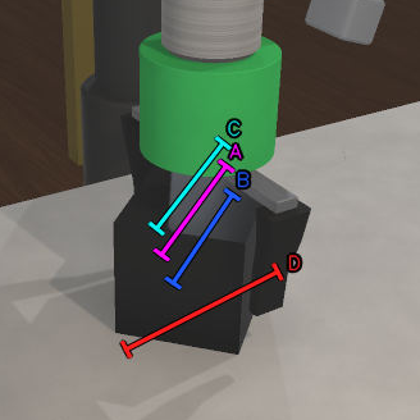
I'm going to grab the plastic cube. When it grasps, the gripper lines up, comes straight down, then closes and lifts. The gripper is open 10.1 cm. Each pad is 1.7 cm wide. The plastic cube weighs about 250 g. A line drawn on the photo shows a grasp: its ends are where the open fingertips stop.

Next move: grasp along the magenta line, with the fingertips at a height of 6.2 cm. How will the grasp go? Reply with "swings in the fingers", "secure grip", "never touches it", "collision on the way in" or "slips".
secure grip
